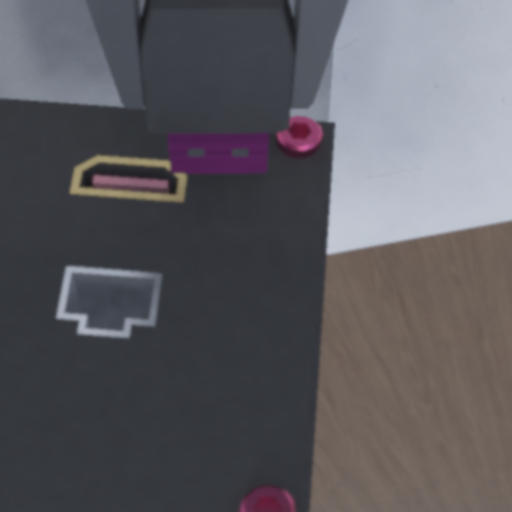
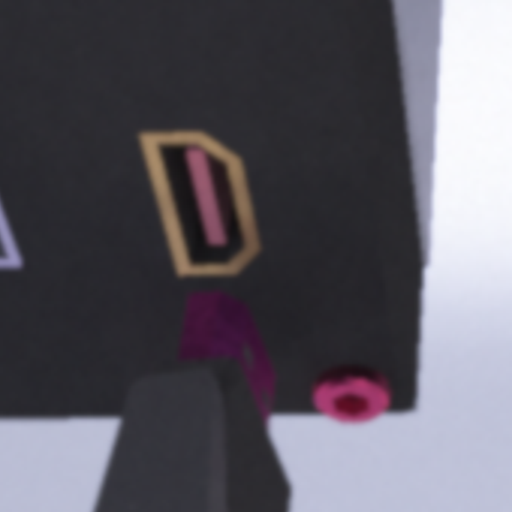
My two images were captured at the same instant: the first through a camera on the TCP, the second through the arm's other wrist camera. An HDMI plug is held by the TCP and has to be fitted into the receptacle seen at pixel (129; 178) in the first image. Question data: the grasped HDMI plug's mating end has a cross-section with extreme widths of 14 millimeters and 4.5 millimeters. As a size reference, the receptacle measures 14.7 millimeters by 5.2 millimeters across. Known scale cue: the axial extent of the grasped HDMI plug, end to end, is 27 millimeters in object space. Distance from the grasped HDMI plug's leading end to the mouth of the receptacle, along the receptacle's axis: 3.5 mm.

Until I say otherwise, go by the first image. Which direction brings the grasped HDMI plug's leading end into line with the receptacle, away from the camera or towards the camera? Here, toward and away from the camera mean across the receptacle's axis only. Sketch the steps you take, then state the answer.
The first image: tip at (218, 162), receptacle at (129, 178)
The second image: tip at (236, 340), receptacle at (205, 206)
Let g be the gap along the axis, d the offset away from the first image's camera, and s the offset to the right in the first image
s ≈ 13.3 mm
In the first image it looks 0.7 mm out along the axis: 0.68 g + 0.73 d - 0.05 s = 0.7
In the second image it looks 11.1 mm out along the axis: 0.74 g - 0.3 d + 0.6 s = 11.1
Solving: g = 3.6 mm, d = -1.5 mm
Answer: away
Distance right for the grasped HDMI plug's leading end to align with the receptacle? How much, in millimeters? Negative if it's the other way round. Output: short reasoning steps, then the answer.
Tip at (218, 162), receptacle at (129, 178)
Gap along the axis ≈ 3.5 mm
Pushed straight in, it lands at (218, 179)
Its miss has a component of 88.6 px right
Scale that way ≈ 6.66 px/mm
Offset = 88.6 / 6.66 = 13.3 mm
Answer: -13.3
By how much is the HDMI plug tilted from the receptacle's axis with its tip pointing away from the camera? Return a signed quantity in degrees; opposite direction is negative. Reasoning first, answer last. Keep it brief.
Tip at (218, 162)
20 mm back along its center line: (217, 44)
If it were straight, that would be at (217, 44)
The difference has a component of 0.0 px towards the camera
At about 5.85 px/mm, that's 0.0 / 5.85 = 0.0 mm
Its back end leans asin(0.0 / 20) = 0° that way
Answer: 0
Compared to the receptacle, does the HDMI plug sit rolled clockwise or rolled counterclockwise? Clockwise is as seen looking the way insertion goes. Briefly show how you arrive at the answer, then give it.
Across its tip, its midline runs from (170, 162) to (266, 162)
Matched to the receptacle, that would run from (171, 158) to (266, 166)
So it's rolled about 6° counterclockwise
Answer: counterclockwise
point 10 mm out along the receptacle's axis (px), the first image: (122, 126)
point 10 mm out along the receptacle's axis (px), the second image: (189, 299)
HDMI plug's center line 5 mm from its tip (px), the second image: (230, 387)
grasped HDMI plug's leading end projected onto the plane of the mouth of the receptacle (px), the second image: (241, 309)
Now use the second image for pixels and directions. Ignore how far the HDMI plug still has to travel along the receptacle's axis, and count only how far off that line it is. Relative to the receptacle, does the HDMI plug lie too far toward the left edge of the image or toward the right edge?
It lies too far toward the right edge.
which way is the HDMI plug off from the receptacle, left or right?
right
